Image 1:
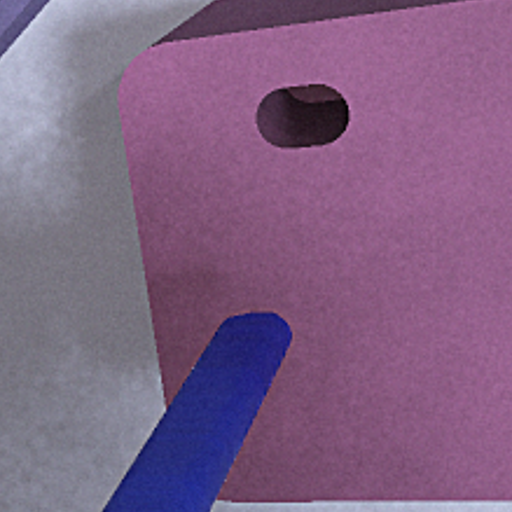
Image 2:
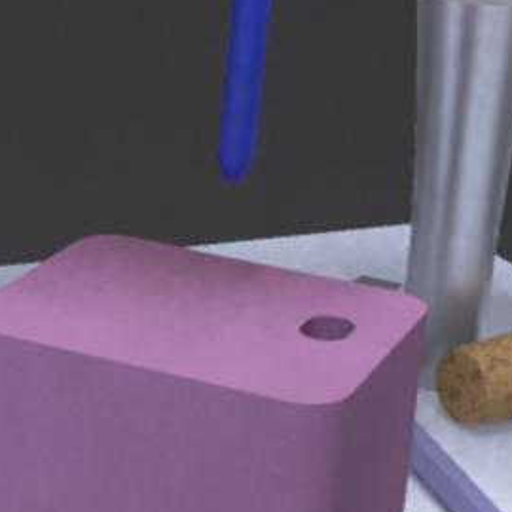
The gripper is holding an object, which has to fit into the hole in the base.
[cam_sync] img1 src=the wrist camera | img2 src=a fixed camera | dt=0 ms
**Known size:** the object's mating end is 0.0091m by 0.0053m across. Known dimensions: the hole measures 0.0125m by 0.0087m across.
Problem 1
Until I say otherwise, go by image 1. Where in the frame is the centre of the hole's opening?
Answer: (302, 116)

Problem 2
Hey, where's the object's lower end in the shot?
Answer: (261, 323)

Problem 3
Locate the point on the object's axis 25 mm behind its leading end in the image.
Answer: (217, 401)

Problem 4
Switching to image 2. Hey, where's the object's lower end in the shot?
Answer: (233, 176)

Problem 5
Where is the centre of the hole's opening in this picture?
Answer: (327, 328)

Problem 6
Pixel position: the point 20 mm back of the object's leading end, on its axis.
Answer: (244, 67)

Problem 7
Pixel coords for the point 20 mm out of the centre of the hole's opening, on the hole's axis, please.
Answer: (337, 221)

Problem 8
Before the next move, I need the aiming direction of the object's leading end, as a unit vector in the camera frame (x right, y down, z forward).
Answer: [-0.07, 0.97, 0.25]

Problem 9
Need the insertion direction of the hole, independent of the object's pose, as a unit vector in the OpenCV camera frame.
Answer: [-0.04, 0.95, 0.31]

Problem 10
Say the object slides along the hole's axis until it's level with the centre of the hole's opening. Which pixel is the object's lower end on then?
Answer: (224, 294)

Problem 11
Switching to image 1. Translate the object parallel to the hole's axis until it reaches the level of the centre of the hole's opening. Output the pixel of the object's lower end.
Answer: (280, 270)

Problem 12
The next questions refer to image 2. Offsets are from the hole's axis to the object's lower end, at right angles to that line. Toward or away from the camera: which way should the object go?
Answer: Toward the camera

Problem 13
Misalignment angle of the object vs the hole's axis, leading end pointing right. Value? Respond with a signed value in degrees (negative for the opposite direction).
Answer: -1

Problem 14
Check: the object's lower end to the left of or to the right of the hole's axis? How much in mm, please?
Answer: 18.9 mm left

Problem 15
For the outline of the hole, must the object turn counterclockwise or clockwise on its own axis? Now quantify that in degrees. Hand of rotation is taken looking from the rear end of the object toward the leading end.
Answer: 1 degree clockwise

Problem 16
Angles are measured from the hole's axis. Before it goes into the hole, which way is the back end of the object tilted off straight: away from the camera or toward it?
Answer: The back end is tilted 4° away from the camera.

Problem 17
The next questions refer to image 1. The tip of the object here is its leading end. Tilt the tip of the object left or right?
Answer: Left

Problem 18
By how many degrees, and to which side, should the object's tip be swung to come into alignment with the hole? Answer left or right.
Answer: 3 degrees, left
